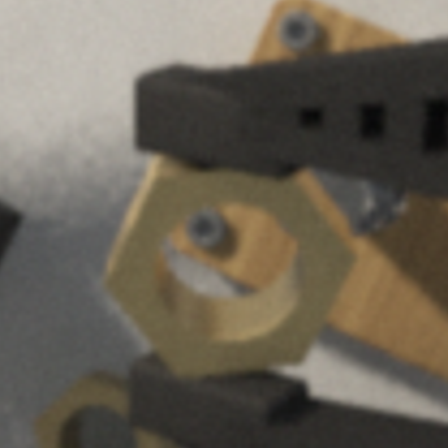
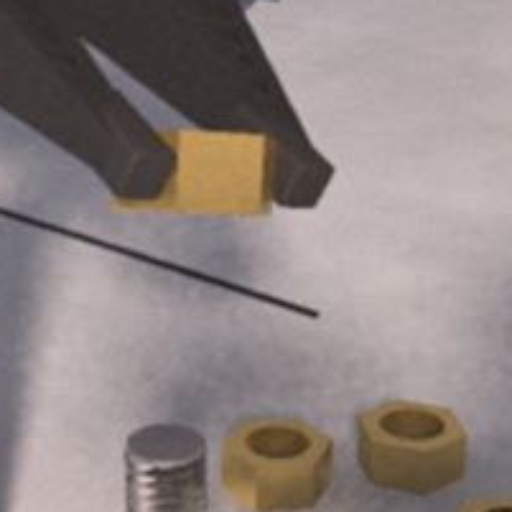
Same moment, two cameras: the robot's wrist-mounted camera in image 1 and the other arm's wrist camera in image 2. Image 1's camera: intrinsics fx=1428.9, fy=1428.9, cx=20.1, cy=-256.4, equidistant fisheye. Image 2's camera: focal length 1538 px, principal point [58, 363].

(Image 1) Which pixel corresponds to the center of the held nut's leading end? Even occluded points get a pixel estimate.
[229, 235]

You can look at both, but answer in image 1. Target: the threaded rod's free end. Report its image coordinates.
[319, 197]

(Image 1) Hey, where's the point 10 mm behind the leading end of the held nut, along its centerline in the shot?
[230, 273]

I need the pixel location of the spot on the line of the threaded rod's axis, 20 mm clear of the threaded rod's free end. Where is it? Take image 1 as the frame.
[287, 201]

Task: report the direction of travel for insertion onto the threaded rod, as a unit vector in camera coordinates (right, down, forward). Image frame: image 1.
[0.36, 0.28, 0.89]

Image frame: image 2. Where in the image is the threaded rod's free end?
[165, 442]

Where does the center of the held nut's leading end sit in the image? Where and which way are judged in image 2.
[192, 213]

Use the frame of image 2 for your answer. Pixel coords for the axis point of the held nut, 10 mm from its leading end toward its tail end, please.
[197, 136]

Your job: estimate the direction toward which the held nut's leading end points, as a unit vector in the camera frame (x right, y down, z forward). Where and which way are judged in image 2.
[-0.05, 0.99, 0.10]

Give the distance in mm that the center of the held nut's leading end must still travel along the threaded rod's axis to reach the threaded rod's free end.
34 mm

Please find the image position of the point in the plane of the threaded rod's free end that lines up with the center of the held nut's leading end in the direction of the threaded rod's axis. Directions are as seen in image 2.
[193, 442]

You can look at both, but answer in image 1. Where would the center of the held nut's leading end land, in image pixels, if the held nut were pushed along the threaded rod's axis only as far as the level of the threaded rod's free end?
[296, 221]

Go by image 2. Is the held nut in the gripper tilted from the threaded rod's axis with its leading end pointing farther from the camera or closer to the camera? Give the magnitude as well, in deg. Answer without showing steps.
closer, 21°

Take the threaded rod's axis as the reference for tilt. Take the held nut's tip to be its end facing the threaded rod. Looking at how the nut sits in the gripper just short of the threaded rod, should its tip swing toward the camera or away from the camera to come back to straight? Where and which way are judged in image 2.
Its tip should swing 21° away from the camera.
